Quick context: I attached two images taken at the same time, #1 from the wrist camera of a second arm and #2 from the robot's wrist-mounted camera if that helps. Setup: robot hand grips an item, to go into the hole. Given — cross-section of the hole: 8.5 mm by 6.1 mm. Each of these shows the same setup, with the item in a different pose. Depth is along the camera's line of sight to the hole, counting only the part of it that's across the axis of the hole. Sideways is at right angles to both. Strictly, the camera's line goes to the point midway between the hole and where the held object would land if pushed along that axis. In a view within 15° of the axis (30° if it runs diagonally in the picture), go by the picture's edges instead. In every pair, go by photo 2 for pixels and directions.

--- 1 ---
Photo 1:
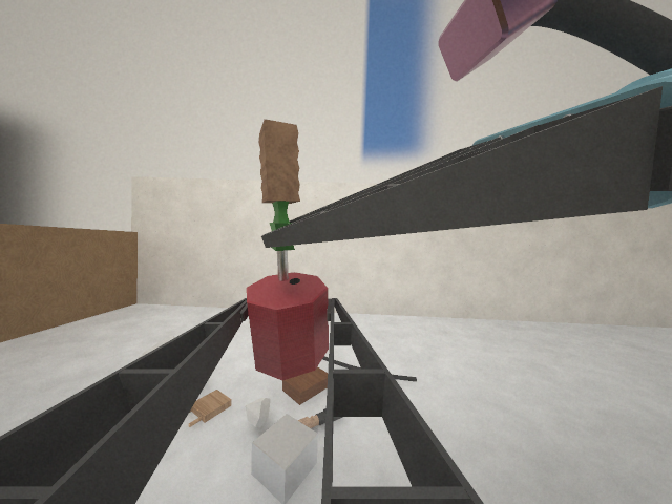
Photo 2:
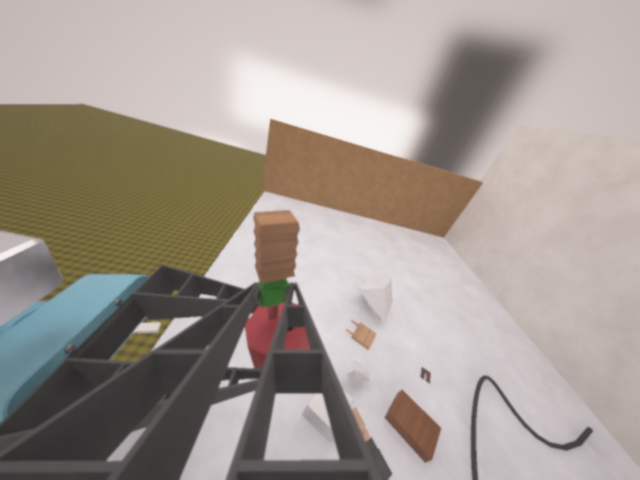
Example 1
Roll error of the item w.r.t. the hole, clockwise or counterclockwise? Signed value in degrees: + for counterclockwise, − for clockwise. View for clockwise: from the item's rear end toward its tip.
25

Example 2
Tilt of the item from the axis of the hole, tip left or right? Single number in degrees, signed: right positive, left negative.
-7

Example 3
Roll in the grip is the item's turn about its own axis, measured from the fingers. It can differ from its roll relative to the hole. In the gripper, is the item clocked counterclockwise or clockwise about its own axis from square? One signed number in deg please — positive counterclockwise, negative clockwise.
25
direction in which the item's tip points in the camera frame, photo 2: [-0.14, 0.84, 0.52]

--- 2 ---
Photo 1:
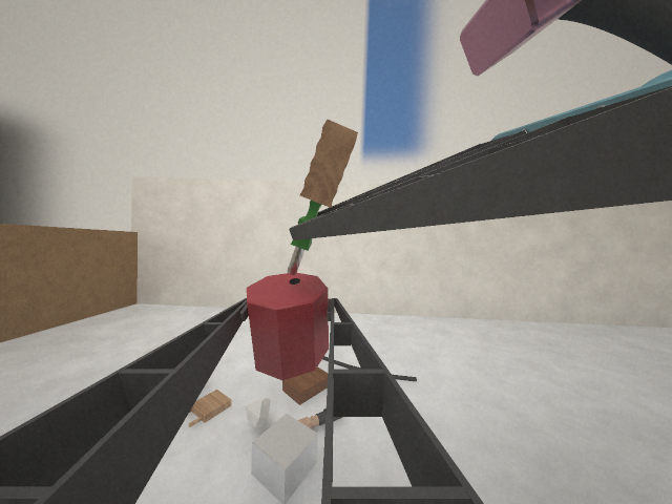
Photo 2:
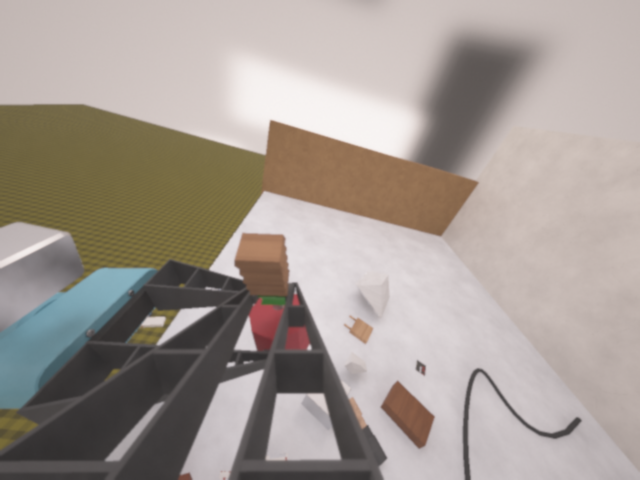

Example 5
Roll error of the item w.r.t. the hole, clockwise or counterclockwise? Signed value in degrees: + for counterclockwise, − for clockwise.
0

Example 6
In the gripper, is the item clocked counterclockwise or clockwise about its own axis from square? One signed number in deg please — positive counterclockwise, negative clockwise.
-1
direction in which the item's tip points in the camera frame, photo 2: [-0.06, 0.60, 0.80]

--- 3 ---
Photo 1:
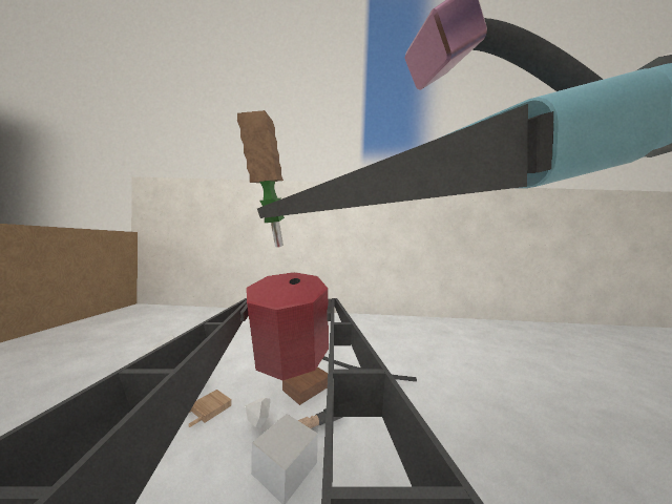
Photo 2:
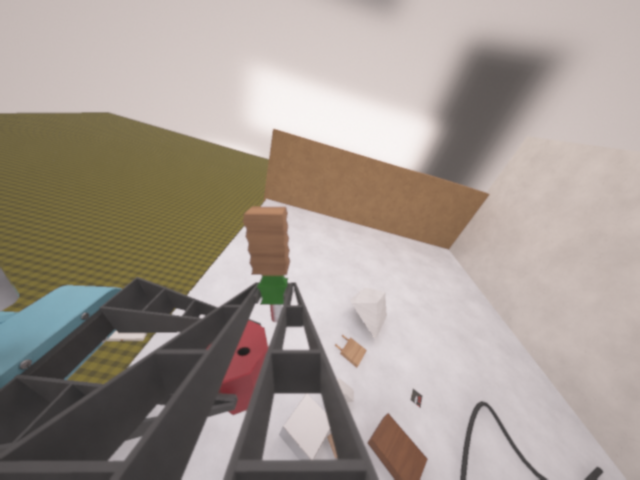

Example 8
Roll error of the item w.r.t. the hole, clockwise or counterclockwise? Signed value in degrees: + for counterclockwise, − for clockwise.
3

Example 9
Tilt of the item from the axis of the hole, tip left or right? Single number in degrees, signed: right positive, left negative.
-3

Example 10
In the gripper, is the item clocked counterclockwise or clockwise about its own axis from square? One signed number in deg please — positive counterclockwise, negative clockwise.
0
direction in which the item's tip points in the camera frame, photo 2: [-0.01, 0.91, 0.42]

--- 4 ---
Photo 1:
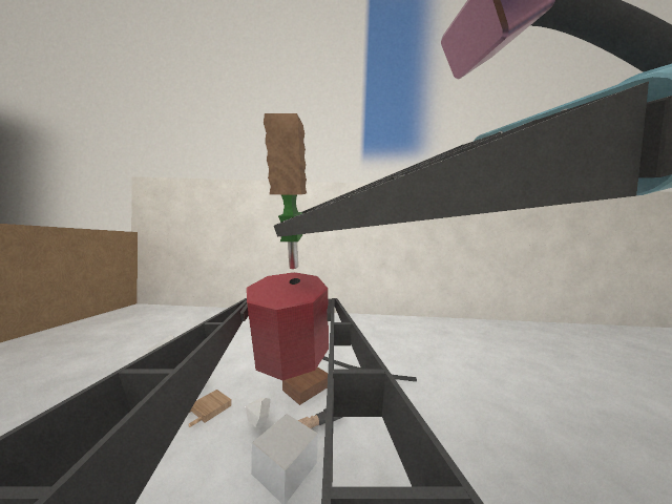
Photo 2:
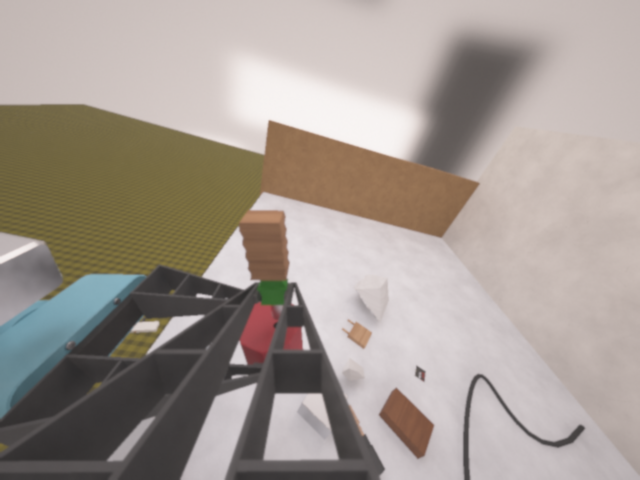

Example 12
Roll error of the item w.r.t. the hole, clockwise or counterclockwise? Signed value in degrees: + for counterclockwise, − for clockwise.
0

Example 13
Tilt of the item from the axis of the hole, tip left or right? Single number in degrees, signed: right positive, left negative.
0

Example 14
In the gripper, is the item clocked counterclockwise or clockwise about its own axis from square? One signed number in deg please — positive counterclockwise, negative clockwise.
0
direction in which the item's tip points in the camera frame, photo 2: [-0.01, 0.85, 0.53]
